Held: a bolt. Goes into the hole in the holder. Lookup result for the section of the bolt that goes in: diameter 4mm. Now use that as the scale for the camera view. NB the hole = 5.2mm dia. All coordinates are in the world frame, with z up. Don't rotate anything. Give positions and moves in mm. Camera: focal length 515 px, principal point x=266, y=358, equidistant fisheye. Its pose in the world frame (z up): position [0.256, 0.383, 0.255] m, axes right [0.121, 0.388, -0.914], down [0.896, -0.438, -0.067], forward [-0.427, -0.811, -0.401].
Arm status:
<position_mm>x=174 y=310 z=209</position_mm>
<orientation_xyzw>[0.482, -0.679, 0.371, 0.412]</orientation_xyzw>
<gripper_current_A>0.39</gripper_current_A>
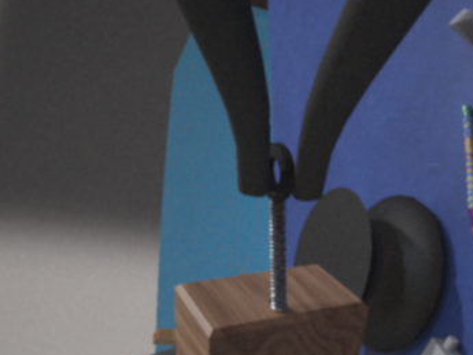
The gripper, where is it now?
x=174 y=310 z=209

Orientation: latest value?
[0.482, -0.679, 0.371, 0.412]

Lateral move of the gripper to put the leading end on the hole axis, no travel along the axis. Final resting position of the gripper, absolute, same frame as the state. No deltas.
x=171 y=308 z=208
